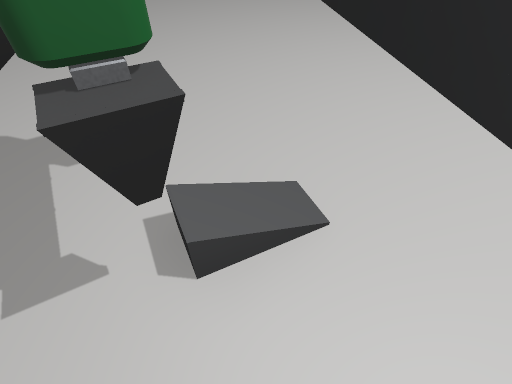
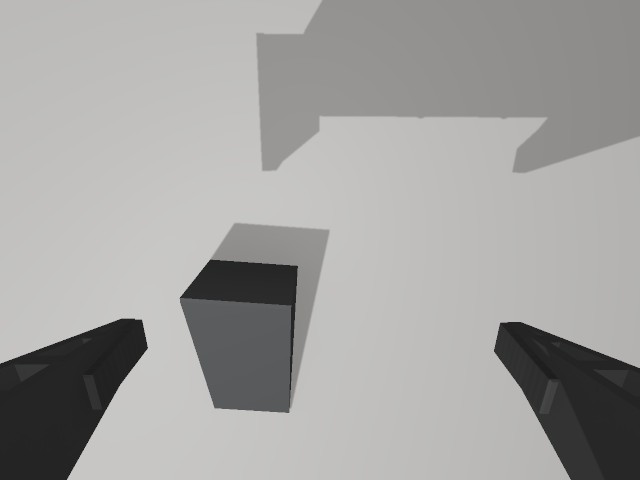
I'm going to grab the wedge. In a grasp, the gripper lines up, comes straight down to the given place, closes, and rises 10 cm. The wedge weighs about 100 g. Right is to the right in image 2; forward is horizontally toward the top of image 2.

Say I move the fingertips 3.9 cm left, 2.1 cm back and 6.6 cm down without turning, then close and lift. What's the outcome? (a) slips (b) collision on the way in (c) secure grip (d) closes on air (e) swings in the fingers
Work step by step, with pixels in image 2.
Open fingertips: (142, 290) and (350, 292)
Their height above the table: 1.5 cm
Way in: clear.
The fingers overlap it by 2.6 cm from their tips.
Width at the pads: 4.8 cm
Once gripped, the pads press on it head-on.
Weight: about 100 g
Center of mass: (248, 334), 2.7 cm horizontally from the middle of where it's gripped
The pads can hold that.
Answer: c

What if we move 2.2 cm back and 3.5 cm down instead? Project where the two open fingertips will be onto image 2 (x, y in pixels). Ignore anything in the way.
(195, 326) and (446, 329)

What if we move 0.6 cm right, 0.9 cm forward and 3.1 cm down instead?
(197, 265) and (477, 267)

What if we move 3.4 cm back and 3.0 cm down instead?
(194, 358) and (447, 361)

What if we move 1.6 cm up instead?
(115, 370) and (525, 373)

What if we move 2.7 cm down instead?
(180, 291) and (462, 293)

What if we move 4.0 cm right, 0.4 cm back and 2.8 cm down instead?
(284, 300) and (561, 302)
